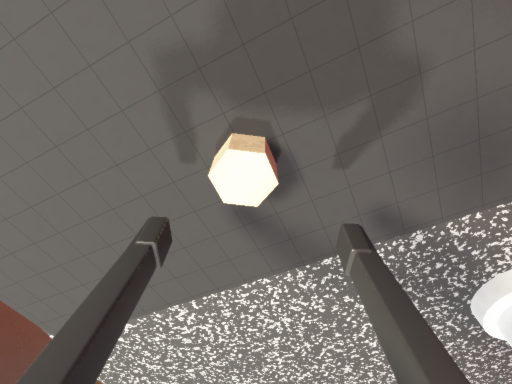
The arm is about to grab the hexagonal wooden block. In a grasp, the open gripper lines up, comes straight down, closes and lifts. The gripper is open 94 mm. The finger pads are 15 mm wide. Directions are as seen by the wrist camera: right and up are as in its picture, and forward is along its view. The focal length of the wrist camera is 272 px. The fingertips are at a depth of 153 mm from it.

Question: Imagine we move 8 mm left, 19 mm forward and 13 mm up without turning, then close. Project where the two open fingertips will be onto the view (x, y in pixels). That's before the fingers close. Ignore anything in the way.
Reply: [168, 204] and [316, 209]

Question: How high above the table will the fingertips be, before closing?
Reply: 34 mm

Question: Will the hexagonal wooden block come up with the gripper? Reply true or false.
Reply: false

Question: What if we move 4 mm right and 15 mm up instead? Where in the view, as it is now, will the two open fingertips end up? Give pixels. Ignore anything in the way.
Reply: [178, 203] and [345, 209]

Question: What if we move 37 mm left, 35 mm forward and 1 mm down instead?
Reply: [133, 223] and [269, 228]

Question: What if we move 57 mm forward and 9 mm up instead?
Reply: [194, 208] and [316, 212]

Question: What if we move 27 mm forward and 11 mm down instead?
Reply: [183, 241] and [325, 246]

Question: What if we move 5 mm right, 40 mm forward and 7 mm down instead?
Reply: [195, 231] and [328, 235]

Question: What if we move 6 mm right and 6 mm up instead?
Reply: [180, 219] and [347, 225]

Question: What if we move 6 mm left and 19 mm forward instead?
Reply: [171, 225] and [320, 231]
